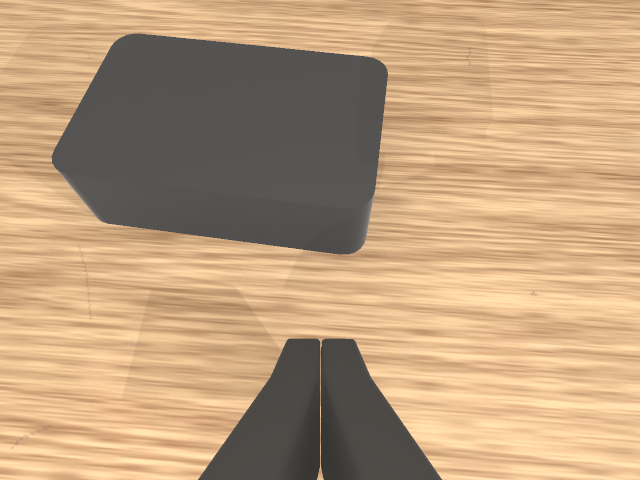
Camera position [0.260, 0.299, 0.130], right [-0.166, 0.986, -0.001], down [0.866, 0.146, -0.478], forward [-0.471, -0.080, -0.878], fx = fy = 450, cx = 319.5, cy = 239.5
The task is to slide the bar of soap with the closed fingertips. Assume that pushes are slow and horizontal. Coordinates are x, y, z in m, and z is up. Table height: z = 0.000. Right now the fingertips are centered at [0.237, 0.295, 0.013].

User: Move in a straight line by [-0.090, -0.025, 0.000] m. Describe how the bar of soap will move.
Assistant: It slides, and turns counterclockwise by about 45° (seen from above).

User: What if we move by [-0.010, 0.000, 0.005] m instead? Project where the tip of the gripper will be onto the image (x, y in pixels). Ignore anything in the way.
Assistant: [327, 338]
